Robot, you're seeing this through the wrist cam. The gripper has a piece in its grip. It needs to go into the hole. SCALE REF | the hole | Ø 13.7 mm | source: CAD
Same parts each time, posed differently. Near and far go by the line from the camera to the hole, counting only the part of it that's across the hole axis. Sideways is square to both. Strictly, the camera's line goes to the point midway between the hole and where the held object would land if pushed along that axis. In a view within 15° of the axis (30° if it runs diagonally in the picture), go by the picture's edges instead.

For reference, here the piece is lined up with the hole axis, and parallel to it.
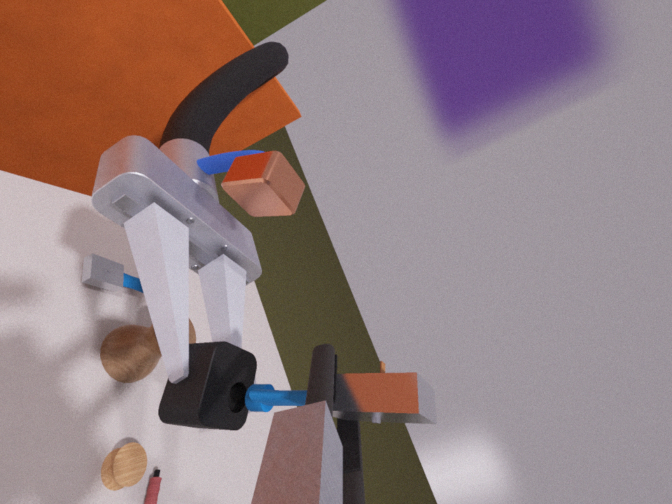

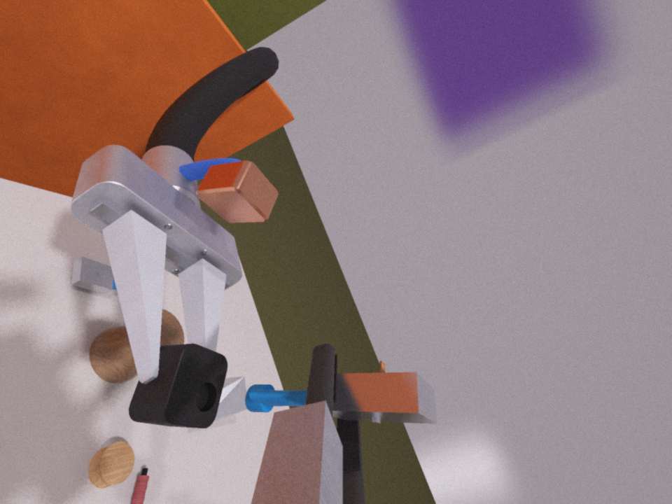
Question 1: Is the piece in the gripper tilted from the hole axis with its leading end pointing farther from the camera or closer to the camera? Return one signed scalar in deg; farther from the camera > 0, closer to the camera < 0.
0
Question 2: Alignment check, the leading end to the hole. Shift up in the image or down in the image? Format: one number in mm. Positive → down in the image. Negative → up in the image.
-0.2
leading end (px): (253, 398)
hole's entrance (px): (206, 396)

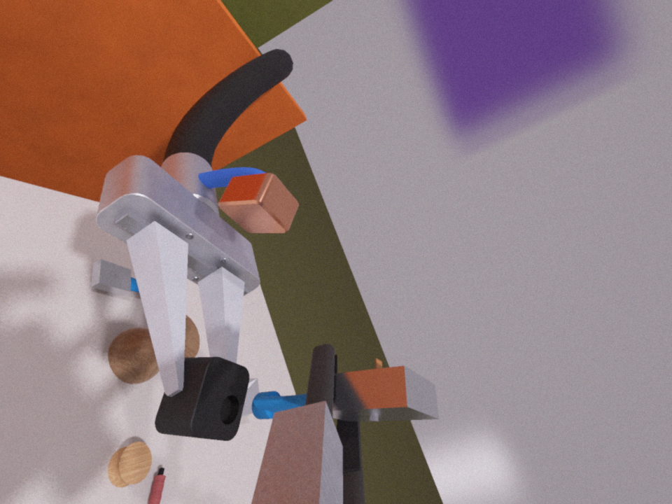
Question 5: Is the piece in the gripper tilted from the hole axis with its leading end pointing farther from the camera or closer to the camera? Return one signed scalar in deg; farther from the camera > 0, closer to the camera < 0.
+7
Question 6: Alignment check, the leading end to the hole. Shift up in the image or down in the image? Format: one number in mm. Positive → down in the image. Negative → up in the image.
+2.6
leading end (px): (260, 405)
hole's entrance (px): (229, 409)

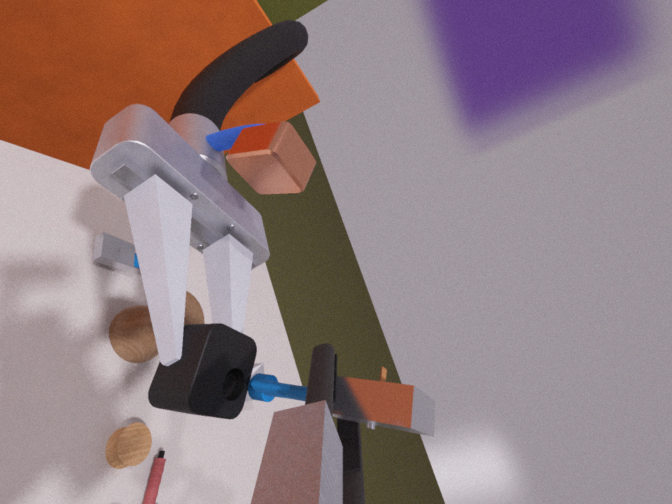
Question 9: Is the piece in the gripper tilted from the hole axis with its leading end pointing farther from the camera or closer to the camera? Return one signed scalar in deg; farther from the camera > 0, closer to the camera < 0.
+2
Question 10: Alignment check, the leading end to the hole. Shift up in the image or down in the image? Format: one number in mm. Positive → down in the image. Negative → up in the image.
-0.1
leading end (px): (256, 386)
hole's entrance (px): (233, 384)

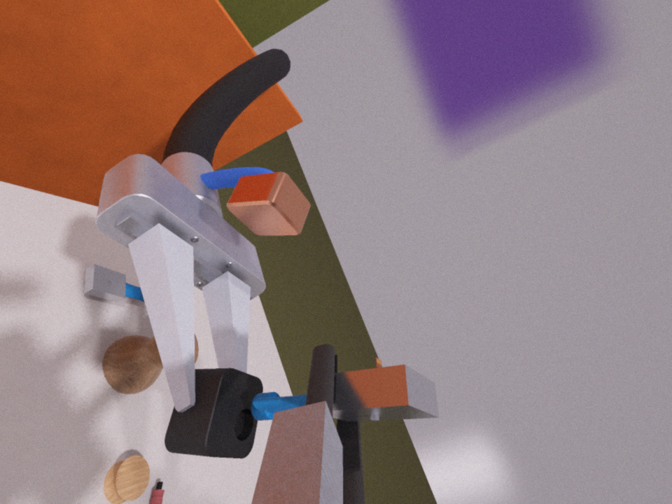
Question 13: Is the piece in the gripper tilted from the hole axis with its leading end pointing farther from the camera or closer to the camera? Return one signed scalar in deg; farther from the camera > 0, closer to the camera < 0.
+7
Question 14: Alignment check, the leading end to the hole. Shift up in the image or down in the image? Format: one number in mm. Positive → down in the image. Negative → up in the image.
+7.8
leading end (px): (259, 406)
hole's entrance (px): (244, 424)

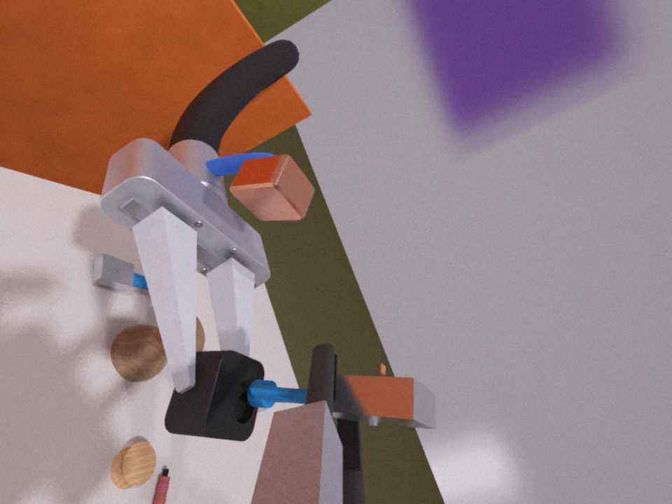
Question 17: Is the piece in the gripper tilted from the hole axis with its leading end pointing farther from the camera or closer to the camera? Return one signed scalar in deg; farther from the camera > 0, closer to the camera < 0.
+2
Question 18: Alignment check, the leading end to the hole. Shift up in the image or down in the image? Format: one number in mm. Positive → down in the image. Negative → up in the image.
+6.4
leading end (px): (255, 393)
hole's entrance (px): (244, 407)

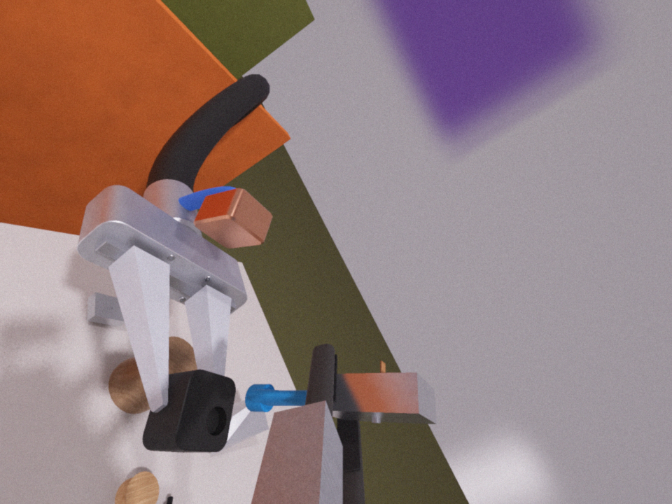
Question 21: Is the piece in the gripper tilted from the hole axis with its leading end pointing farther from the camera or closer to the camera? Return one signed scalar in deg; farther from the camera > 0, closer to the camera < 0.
-4
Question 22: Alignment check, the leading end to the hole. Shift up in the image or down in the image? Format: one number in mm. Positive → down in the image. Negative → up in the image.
+9.1
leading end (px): (252, 397)
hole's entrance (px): (216, 420)
